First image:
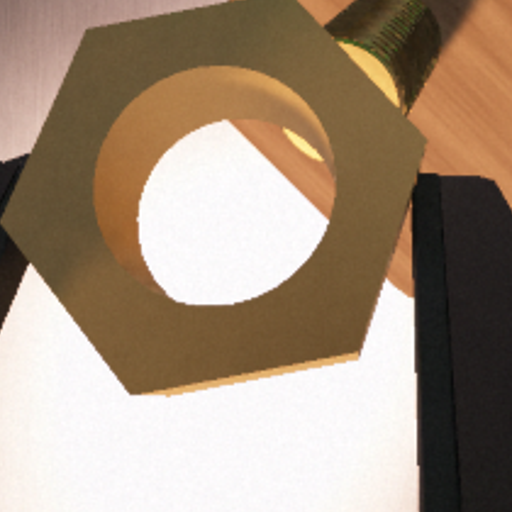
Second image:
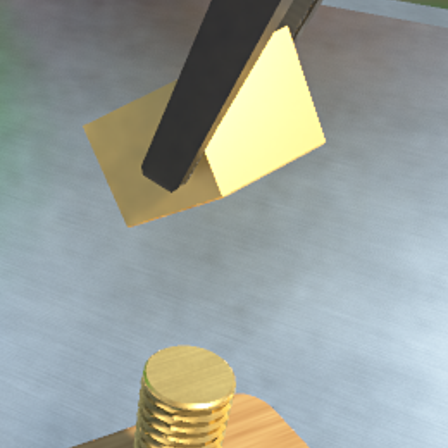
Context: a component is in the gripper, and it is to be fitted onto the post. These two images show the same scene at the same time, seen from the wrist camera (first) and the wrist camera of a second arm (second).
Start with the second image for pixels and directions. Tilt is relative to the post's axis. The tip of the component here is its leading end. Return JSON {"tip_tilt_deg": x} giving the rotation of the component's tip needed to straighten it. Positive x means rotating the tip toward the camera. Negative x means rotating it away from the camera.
{"tip_tilt_deg": -16}
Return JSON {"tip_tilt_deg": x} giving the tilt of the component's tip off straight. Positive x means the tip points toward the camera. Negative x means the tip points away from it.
{"tip_tilt_deg": 16}
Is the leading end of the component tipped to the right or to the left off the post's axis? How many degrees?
Right, 31 deg
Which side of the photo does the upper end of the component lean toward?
The left.
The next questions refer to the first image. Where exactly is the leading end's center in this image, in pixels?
[239, 216]
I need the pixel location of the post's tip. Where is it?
[336, 103]
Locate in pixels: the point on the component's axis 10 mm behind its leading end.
[225, 197]
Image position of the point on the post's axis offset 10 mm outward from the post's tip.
[319, 123]
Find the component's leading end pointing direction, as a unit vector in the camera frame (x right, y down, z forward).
[0.05, 0.30, 0.95]
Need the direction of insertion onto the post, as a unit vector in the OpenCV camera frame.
[0.25, -0.26, 0.93]
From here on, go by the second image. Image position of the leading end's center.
[222, 178]
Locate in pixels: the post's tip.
[189, 373]
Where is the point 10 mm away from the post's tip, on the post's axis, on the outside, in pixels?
[196, 336]
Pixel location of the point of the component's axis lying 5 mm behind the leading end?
[211, 149]
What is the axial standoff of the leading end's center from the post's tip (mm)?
43.4 mm
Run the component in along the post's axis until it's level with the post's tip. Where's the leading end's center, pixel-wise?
[188, 373]
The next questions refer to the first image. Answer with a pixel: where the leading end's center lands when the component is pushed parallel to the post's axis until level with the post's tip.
[336, 102]
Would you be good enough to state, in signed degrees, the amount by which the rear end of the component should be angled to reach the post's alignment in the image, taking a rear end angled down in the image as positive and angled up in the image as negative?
+33°
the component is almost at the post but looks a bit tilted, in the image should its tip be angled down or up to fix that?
its tip should be angled up.
